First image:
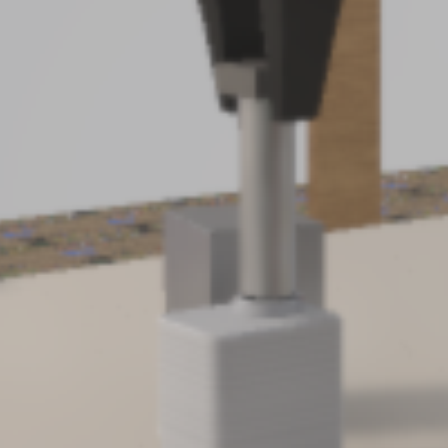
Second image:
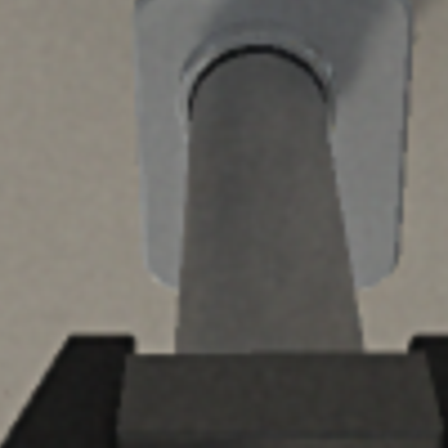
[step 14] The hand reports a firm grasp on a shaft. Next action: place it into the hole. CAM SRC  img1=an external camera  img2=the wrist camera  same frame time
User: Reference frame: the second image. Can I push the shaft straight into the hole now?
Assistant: Yes. It's lined up and straight, so slide it straight in.
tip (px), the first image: (268, 291)
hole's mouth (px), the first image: (269, 295)
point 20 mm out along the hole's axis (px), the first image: (268, 236)
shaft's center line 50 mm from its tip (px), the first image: (267, 141)
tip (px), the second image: (257, 114)
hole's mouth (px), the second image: (257, 108)
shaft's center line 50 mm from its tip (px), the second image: (268, 344)
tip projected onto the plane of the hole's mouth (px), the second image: (257, 110)
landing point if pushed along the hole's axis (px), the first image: (268, 295)
